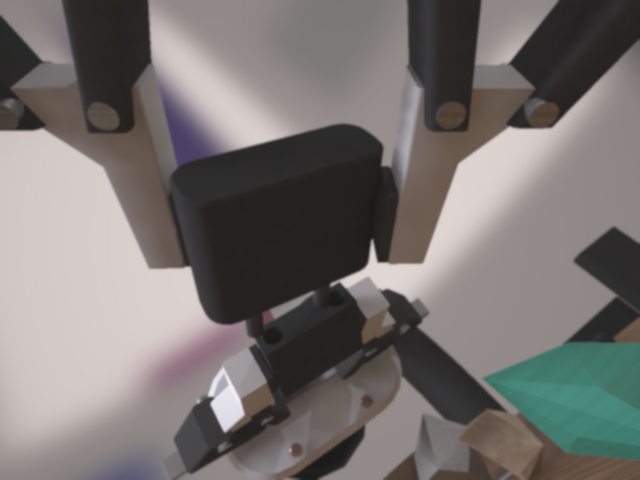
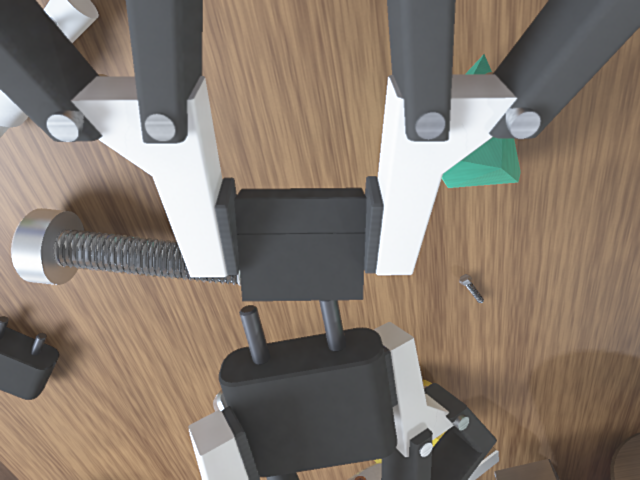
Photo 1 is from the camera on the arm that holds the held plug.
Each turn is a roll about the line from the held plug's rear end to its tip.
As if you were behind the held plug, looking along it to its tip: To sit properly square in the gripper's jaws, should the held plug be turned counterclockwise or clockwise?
clockwise
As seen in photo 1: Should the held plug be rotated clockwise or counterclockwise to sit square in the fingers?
clockwise
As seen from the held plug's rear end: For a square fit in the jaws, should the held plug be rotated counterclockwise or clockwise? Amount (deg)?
clockwise, 28°
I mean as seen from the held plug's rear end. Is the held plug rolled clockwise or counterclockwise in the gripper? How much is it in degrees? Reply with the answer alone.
counterclockwise, 28°
